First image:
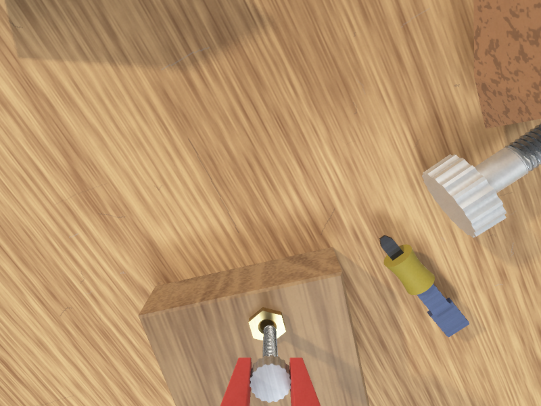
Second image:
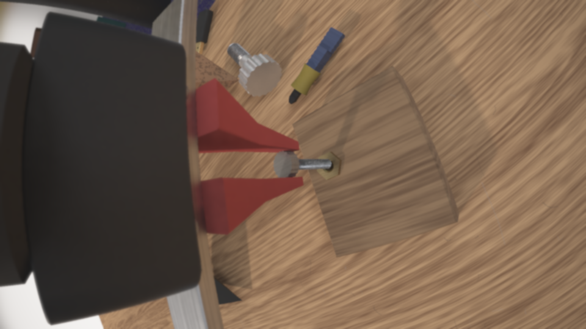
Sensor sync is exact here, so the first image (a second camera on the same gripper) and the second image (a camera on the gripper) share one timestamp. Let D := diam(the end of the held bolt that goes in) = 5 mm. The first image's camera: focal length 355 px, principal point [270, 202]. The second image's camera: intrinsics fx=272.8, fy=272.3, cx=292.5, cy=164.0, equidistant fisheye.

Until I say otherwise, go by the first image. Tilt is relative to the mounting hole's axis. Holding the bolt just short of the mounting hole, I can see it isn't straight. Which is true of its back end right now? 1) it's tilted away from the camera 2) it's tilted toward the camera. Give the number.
2

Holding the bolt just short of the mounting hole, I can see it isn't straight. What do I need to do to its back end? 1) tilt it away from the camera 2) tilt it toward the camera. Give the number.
1

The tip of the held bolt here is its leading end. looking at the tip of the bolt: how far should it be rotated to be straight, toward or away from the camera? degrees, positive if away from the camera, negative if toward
-10°

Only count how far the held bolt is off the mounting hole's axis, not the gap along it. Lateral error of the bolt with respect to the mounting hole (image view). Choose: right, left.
Right

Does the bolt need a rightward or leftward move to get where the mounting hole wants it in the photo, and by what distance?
Leftward, 1.0 mm

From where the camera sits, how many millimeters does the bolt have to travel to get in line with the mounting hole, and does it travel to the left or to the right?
1.0 mm, to the left

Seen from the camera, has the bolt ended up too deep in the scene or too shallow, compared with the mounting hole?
Too deep
